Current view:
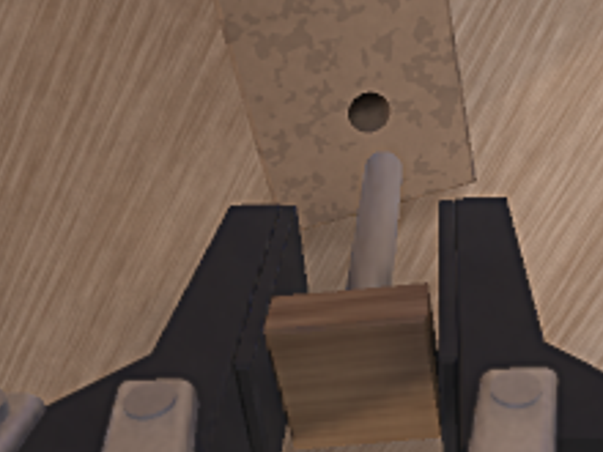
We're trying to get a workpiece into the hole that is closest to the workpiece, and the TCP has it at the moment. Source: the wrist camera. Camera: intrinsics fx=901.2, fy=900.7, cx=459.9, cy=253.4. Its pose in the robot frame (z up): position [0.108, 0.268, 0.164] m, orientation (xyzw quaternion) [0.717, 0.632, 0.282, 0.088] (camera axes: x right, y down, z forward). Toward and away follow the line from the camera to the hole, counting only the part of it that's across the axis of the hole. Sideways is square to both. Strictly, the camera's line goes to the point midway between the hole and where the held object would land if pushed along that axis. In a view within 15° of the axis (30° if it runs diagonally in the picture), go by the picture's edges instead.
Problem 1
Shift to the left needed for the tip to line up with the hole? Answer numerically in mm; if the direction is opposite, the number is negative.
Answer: -2

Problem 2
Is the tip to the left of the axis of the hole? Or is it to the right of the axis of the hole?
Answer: Left

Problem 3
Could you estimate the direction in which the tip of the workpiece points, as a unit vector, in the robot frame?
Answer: [-0.03, 0.28, -0.96]

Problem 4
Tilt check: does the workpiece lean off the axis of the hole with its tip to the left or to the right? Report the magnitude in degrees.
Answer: Right, 15.4 deg

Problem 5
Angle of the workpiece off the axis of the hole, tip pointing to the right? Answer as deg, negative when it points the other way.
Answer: 15.4

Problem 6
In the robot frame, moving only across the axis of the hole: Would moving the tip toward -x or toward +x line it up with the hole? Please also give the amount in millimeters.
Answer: -x, 5 mm

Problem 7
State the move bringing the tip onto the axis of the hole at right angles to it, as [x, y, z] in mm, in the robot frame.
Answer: [-4.6, 0.8, 0.0]

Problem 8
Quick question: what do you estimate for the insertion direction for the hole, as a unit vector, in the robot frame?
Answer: [0.00, 0.00, -1.00]

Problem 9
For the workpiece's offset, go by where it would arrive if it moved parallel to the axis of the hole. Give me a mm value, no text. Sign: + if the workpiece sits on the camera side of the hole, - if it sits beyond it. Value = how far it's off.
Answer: -4

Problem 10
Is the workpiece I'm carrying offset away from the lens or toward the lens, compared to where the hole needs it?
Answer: It's offset away from the lens.

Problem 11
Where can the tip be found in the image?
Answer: (383, 168)

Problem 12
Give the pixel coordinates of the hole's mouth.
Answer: (369, 112)

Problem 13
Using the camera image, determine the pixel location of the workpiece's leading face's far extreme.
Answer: (391, 183)

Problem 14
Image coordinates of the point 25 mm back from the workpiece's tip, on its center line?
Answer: (373, 254)

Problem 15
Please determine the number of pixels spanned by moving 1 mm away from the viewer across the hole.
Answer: 5.6

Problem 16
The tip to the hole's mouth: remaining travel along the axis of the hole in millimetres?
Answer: 12 mm

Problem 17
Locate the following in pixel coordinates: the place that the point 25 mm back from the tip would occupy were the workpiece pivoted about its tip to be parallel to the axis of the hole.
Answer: (425, 243)

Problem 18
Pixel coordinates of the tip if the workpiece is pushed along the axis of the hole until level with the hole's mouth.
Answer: (367, 138)
